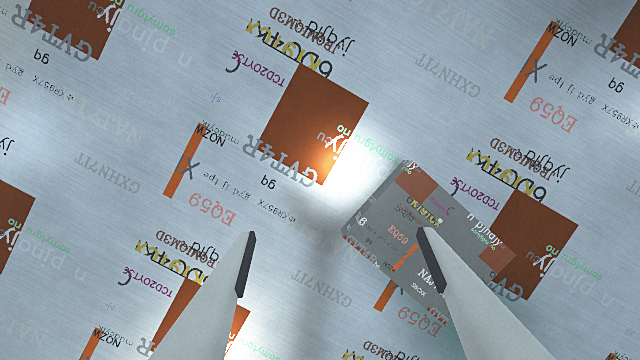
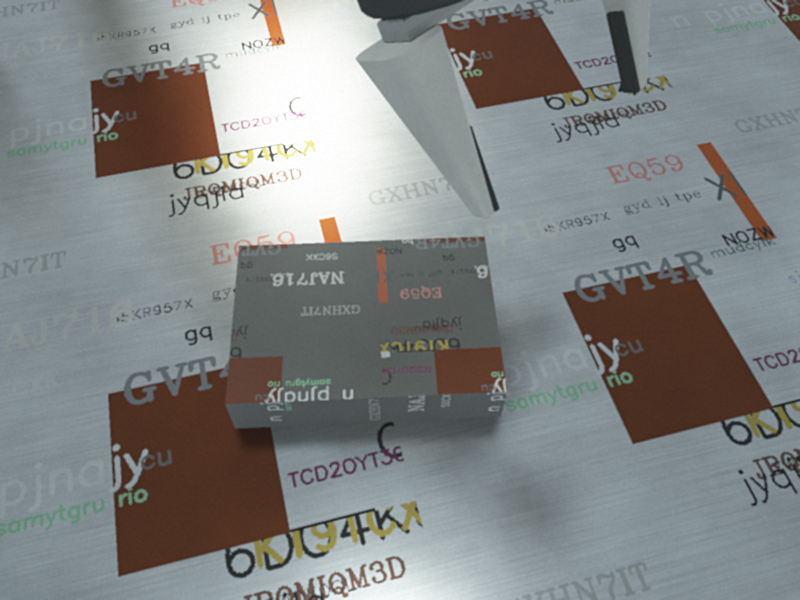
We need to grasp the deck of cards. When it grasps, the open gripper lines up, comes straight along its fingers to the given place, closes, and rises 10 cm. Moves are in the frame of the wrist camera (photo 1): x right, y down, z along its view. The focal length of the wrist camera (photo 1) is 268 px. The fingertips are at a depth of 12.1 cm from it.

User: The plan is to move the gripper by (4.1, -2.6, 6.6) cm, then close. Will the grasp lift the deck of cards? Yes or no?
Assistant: No
